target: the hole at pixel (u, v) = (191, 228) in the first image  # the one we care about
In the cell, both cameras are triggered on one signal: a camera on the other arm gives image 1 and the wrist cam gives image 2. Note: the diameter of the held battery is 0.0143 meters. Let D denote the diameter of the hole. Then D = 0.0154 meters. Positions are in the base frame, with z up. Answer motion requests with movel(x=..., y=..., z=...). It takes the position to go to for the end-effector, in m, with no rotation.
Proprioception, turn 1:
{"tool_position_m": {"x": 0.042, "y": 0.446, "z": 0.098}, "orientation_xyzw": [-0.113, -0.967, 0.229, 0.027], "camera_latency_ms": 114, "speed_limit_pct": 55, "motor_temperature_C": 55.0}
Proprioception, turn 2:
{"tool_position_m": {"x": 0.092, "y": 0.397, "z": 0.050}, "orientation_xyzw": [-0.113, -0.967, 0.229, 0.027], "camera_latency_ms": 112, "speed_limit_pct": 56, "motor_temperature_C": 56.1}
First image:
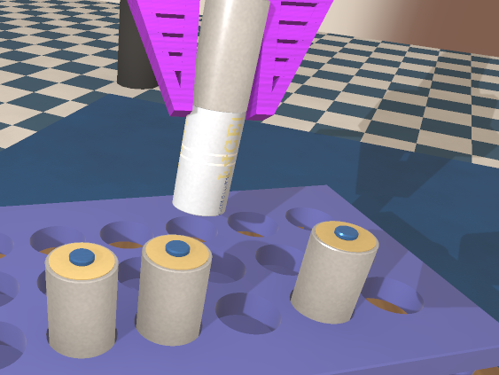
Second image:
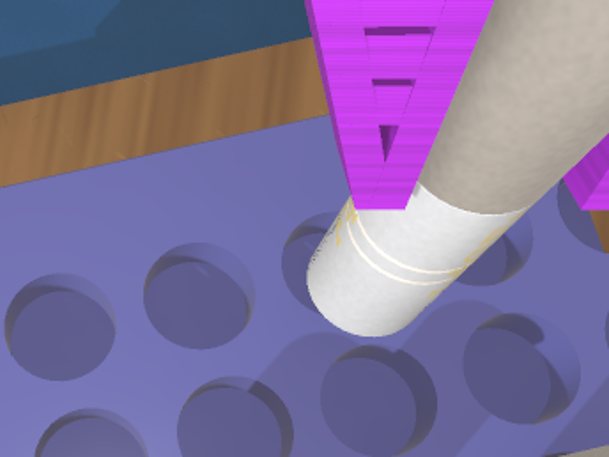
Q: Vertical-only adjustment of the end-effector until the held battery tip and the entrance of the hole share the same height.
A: movel(x=0.092, y=0.397, z=0.039)
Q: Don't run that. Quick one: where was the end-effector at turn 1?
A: {"x": 0.042, "y": 0.446, "z": 0.098}
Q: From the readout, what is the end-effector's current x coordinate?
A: 0.092
